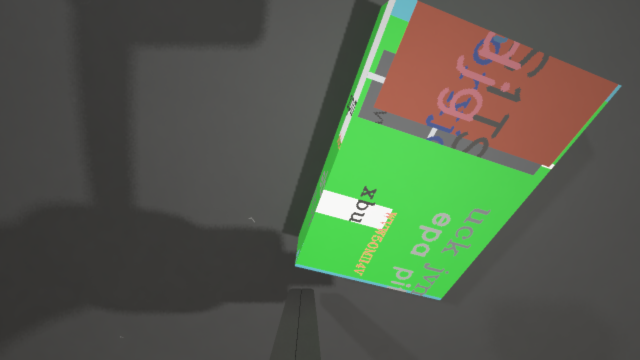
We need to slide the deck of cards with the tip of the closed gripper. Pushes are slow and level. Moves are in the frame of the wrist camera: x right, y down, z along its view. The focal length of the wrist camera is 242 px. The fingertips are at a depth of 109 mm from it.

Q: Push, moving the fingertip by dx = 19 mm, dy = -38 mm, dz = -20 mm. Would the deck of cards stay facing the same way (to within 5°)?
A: No.
